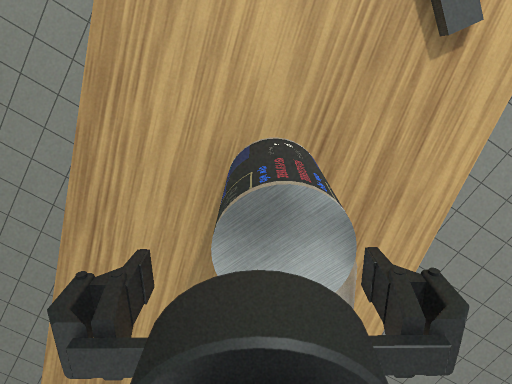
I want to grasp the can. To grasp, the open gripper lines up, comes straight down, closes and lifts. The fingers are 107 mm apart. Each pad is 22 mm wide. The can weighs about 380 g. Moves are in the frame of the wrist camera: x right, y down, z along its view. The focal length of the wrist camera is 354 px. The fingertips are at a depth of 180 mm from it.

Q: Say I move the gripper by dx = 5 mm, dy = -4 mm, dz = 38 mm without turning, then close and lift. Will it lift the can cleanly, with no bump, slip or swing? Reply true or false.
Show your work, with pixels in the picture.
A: Open fingertips: (178, 249) and (352, 247)
Their height above the table: 76 mm
Way in: clear.
The fingers overlap it by 34 mm from their tips.
Width at the pads: 72 mm
Once gripped, the pads press on it about 10° from head-on.
Weight: about 380 g
Center of mass: (277, 210), 16 mm horizontally from the middle of where it's gripped
The pads can hold that.
Answer: true
